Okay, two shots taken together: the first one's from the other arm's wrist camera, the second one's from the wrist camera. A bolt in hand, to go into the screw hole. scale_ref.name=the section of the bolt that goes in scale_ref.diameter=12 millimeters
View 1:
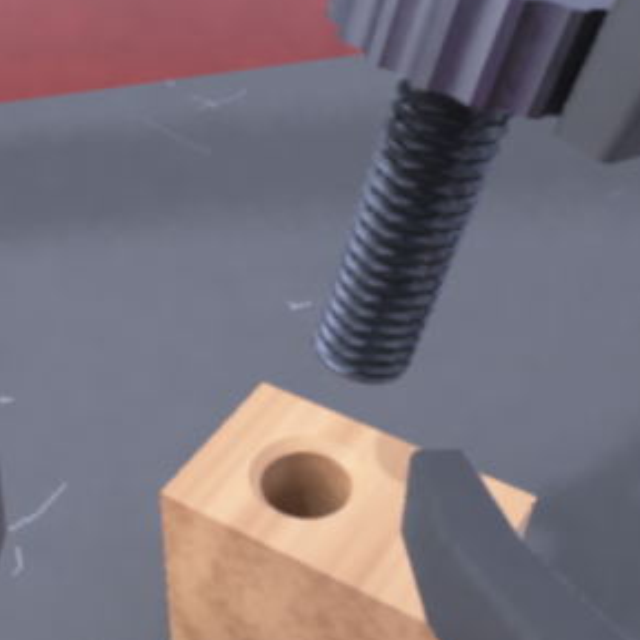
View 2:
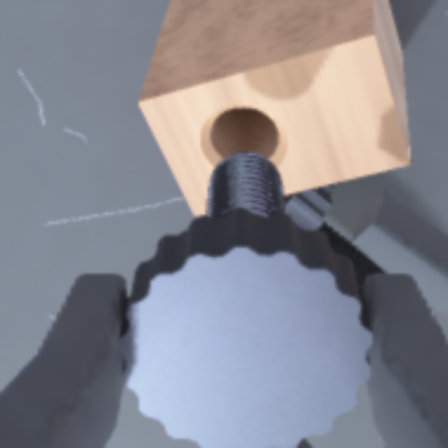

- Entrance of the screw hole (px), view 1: [306, 476]
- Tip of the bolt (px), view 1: [359, 354]
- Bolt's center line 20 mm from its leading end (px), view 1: [415, 205]
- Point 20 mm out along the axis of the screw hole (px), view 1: [316, 360]
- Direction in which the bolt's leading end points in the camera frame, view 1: [-0.19, 0.70, 0.69]
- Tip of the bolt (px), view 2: [245, 186]
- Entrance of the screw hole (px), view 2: [243, 142]
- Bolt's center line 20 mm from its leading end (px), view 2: [245, 248]
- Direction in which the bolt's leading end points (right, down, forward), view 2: [0.00, -0.54, 0.84]
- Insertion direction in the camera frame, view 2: [0.08, -0.70, 0.71]
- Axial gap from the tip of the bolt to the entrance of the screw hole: 19.5 mm
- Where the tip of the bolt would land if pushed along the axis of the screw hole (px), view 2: [255, 117]
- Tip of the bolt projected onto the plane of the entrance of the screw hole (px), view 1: [345, 468]

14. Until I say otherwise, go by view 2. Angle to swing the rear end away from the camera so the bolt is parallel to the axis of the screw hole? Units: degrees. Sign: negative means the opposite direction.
12

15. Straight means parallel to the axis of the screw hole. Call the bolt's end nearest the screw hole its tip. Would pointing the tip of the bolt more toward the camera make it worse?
No

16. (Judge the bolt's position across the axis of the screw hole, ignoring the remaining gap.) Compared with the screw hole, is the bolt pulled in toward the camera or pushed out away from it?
Pulled in

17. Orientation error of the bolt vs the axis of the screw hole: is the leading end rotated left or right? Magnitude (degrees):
Left, 3°

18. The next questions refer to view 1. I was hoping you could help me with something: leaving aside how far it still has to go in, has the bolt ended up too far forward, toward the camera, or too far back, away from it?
back

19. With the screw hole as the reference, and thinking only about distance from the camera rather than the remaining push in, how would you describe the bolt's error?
Further from the camera than the target

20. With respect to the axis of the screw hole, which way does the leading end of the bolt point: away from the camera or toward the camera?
Toward

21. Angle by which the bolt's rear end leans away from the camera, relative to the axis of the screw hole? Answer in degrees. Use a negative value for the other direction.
5
